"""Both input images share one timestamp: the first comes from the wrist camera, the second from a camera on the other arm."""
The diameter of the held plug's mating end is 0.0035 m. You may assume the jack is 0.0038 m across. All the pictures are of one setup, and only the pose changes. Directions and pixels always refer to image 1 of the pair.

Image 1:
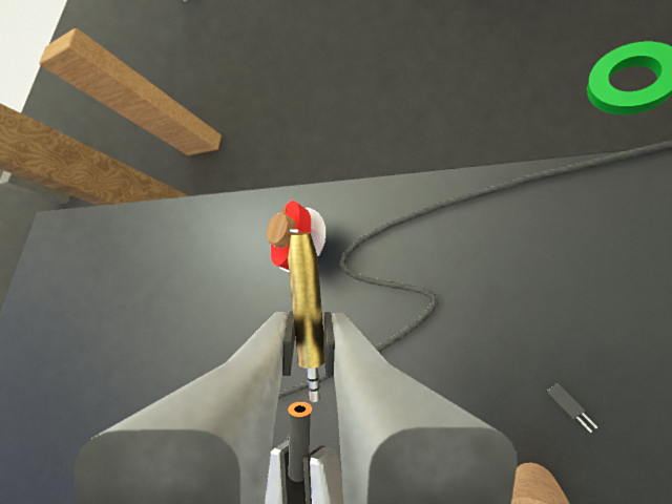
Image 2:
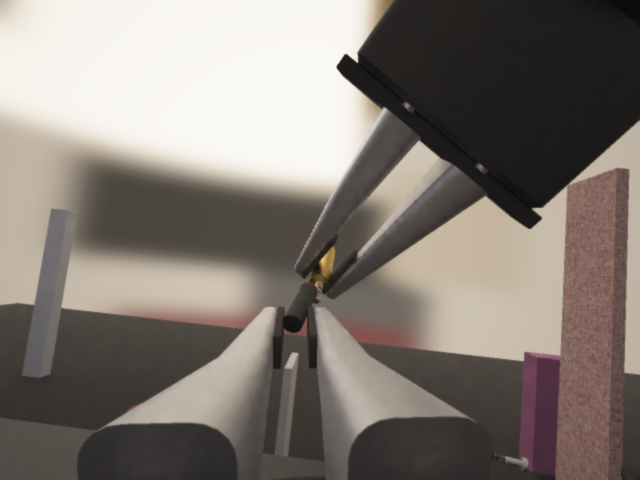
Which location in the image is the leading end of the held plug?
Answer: (315, 400)
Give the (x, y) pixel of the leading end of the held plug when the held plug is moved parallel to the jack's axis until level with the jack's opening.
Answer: (315, 404)
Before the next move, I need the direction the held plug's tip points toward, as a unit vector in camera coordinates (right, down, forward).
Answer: [0.07, 0.98, 0.19]

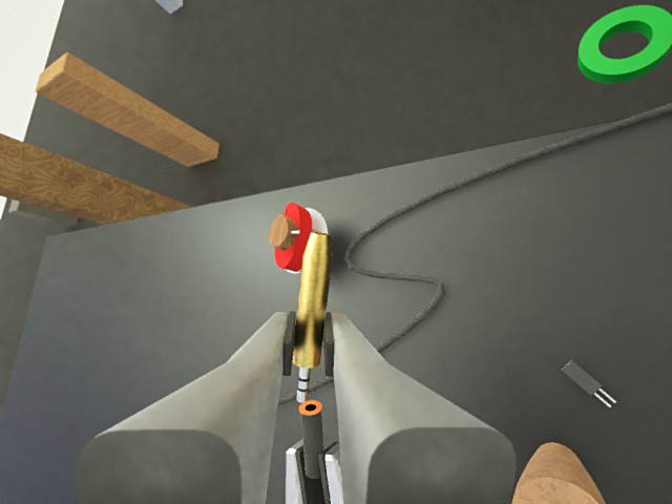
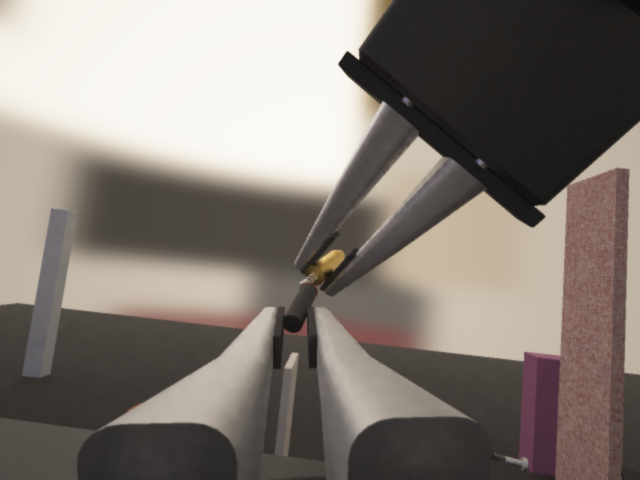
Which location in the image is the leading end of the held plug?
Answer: (301, 400)
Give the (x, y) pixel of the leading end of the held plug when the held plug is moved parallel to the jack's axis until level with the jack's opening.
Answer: (302, 406)
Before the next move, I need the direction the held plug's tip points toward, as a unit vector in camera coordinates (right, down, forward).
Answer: [-0.12, 0.98, 0.16]

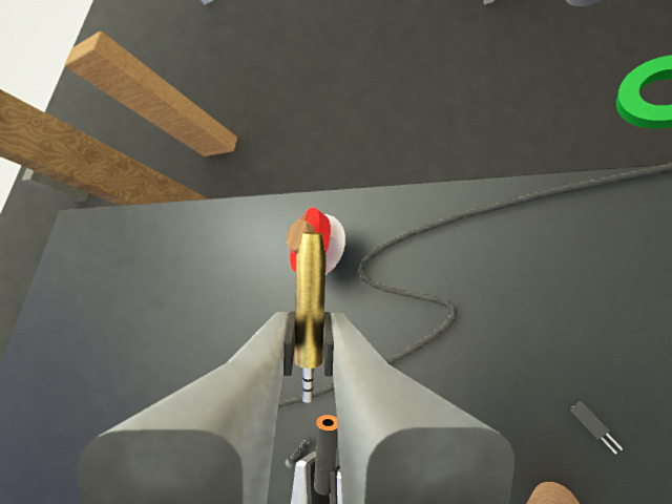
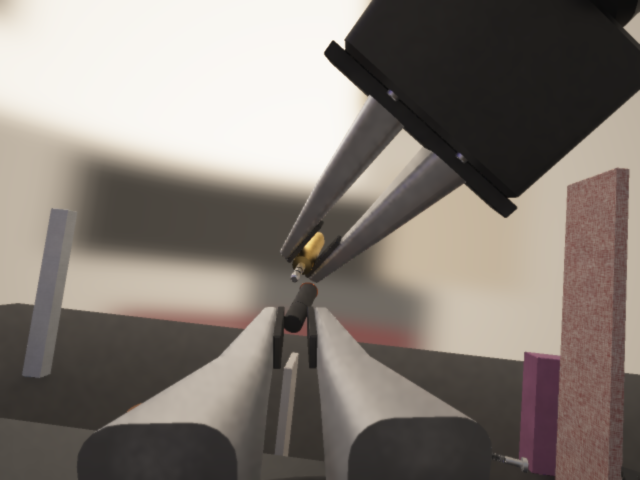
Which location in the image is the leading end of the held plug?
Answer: (307, 400)
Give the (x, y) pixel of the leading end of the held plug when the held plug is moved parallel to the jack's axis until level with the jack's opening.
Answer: (306, 416)
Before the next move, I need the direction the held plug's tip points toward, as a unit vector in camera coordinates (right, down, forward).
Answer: [-0.04, 0.98, 0.18]

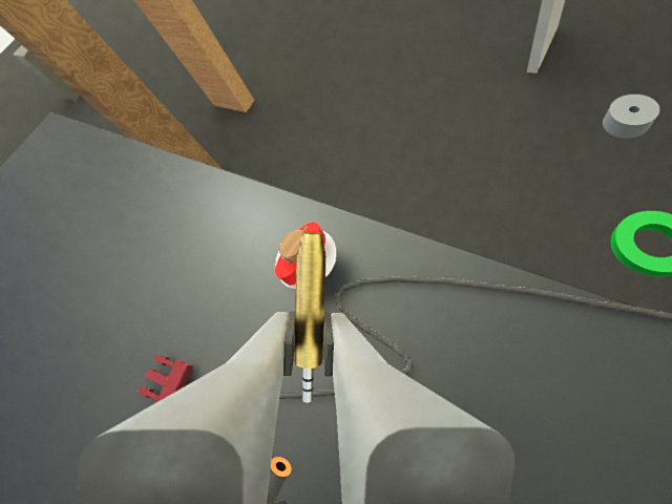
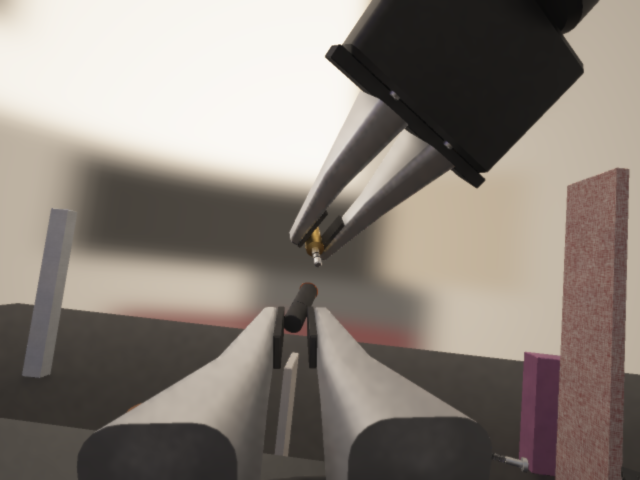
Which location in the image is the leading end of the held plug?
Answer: (307, 400)
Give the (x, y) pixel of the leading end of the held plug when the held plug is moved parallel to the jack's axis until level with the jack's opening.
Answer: (277, 464)
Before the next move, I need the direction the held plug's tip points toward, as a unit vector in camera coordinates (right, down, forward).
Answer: [-0.04, 0.98, 0.18]

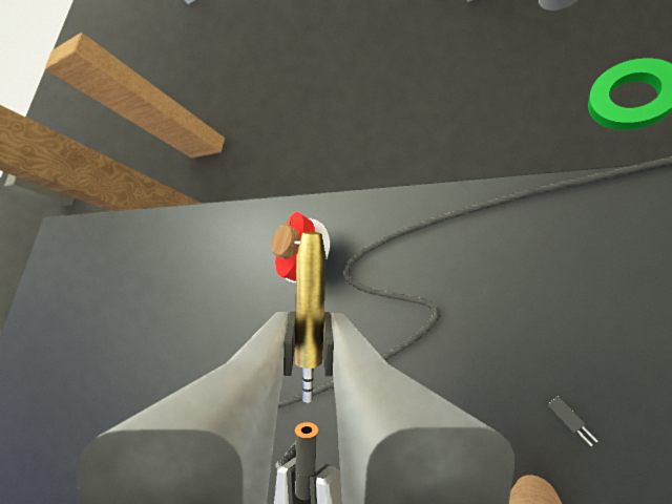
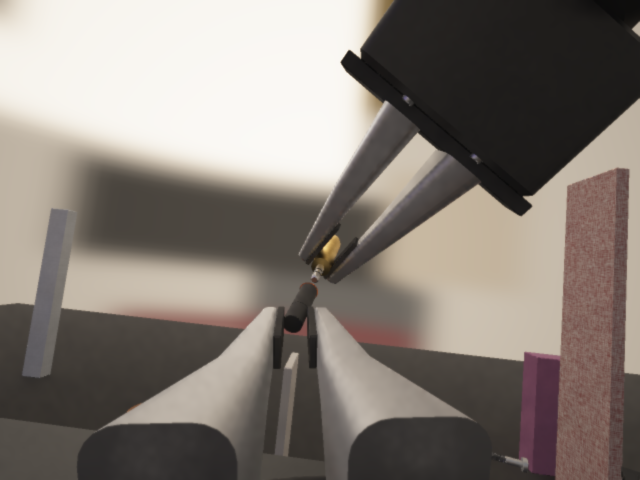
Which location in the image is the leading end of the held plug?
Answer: (307, 400)
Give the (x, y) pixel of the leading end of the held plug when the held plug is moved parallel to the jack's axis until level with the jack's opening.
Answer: (306, 430)
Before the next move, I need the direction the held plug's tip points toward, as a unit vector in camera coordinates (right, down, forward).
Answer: [-0.04, 0.98, 0.18]
